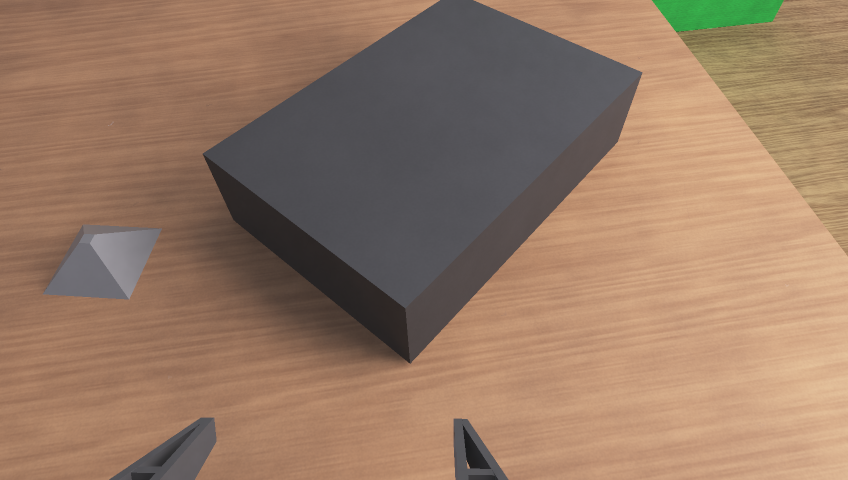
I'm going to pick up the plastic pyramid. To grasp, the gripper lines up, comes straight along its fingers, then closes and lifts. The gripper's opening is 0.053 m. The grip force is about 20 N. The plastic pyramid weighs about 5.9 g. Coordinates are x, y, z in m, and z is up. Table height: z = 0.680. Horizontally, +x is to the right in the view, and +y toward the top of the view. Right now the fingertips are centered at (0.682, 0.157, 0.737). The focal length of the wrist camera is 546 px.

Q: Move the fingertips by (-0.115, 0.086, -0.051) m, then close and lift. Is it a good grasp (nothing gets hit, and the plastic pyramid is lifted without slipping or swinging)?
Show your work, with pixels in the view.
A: Open fingertips: (16, 252) and (149, 252)
Their height above the table: 0.007 m
Way in: clear.
The fingers overlap it by 0.007 m from their tips.
They meet a corner or a slope.
That's too steep for friction to hold.
Answer: No
